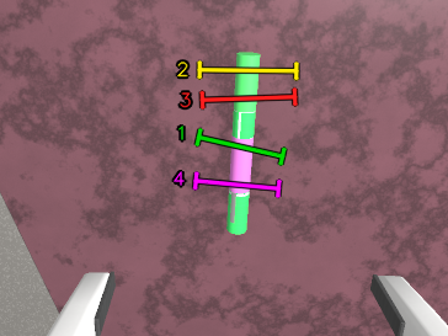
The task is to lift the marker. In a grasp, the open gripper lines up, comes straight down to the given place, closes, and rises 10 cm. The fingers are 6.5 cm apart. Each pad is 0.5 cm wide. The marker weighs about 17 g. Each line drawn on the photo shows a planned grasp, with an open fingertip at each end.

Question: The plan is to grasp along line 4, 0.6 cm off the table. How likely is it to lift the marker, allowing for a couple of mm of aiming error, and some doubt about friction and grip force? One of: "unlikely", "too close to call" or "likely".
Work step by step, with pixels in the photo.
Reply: Open fingertips: (195, 180) and (278, 188)
Way in: clear.
The fingers overlap it by 1.0 cm from their tips.
Width at the pads: 1.5 cm
Once gripped, the pads press on it head-on.
Weight: about 17 g
Center of mass: (242, 147), 3.2 cm horizontally from the middle of where it's gripped
The pads can hold that.
Answer: likely
